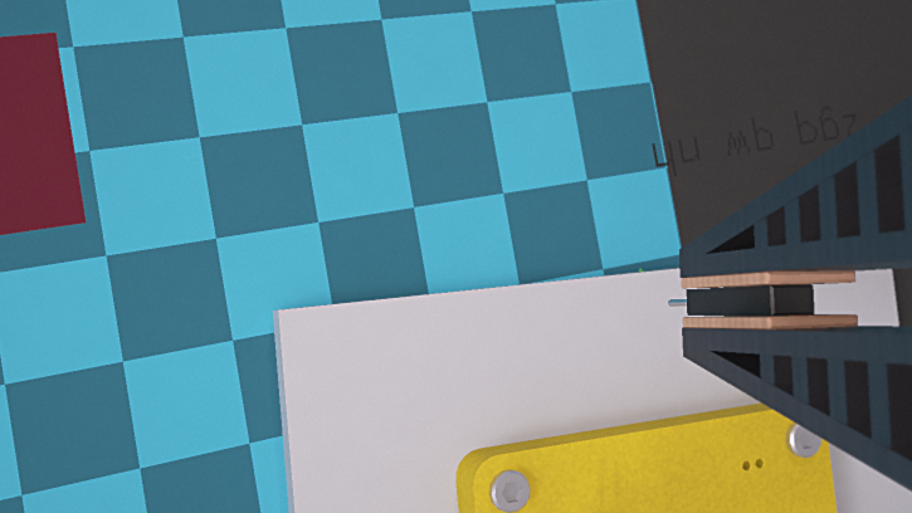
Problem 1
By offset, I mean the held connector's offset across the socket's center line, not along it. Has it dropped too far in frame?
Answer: No
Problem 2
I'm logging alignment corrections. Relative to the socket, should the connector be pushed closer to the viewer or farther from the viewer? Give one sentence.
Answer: It should be pushed farther from the viewer.
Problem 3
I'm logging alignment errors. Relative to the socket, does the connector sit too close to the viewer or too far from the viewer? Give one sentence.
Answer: It sits too close to the viewer.
